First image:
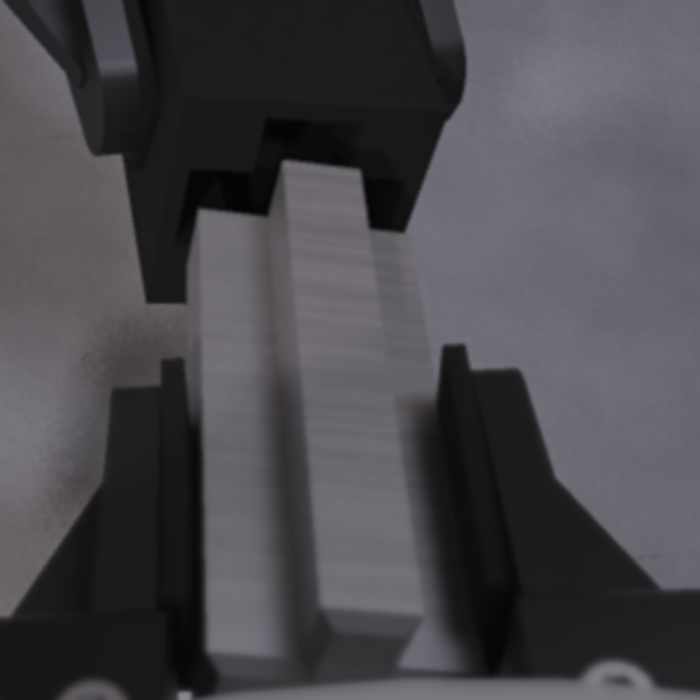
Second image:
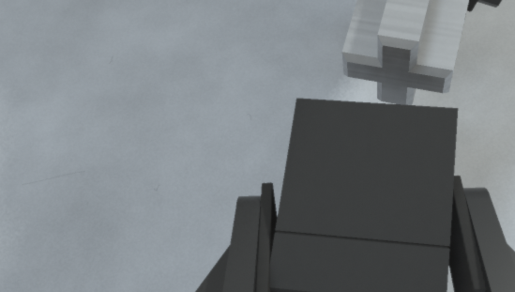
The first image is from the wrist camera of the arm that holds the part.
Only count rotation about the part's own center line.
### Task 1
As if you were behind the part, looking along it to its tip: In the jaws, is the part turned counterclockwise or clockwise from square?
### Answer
clockwise
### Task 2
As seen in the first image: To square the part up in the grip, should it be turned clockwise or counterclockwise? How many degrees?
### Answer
13° counterclockwise
